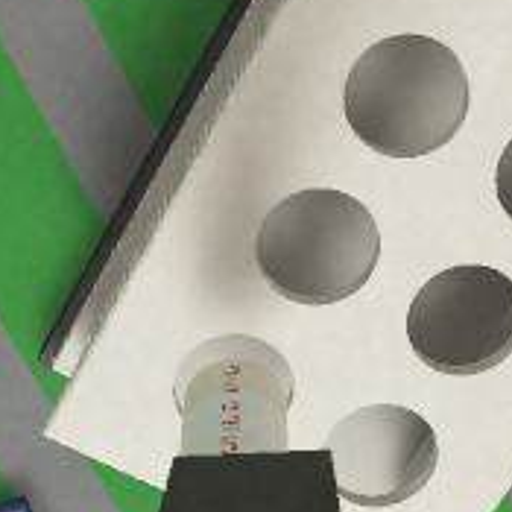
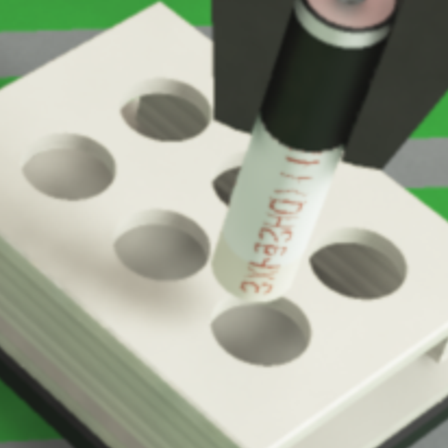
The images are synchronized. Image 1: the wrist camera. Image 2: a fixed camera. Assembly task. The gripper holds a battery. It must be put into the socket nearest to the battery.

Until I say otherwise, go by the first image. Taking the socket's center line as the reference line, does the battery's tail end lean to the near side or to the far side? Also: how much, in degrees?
far side, 3°
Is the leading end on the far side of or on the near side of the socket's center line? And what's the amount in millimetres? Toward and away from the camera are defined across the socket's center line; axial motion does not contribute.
near side, 3.1 mm
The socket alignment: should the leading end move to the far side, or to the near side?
far side
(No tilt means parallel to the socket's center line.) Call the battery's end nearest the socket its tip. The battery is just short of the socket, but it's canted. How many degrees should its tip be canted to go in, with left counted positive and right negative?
+4°
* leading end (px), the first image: [235, 401]
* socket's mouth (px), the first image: [233, 389]
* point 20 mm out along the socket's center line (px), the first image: [243, 478]
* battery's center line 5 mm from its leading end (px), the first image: [234, 426]
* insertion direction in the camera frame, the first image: [-0.06, -0.26, 0.96]
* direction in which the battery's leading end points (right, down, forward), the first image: [0.00, -0.32, 0.95]
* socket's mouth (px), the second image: [261, 327]
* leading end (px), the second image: [251, 270]
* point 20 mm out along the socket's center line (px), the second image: [293, 213]
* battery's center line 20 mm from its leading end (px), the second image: [291, 157]
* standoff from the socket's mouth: 9.3 mm
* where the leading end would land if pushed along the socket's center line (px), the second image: [237, 321]
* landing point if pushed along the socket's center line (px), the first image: [231, 363]
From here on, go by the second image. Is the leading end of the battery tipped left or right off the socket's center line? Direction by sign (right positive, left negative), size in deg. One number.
-3
